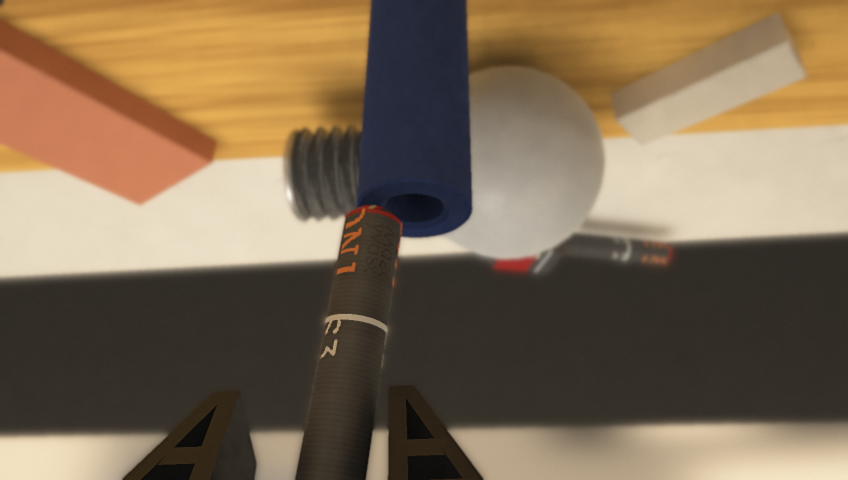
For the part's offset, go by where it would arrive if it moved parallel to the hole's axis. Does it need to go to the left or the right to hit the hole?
right

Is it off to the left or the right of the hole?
left

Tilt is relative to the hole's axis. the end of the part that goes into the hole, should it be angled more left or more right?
left

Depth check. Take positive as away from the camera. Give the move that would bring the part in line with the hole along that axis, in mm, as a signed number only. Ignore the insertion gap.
+3.0

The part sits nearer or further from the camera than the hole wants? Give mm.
Nearer, 3.0 mm.
